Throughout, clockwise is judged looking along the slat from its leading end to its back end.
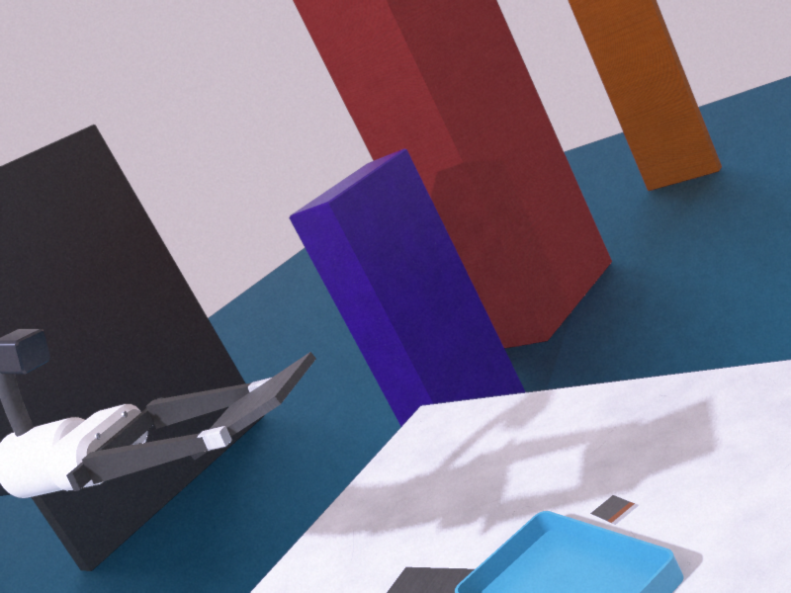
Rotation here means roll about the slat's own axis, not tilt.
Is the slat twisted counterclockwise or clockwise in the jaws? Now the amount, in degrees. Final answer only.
Counterclockwise, 2.6°
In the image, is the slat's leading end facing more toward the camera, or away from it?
Toward
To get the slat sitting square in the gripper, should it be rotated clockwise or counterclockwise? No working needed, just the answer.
Clockwise
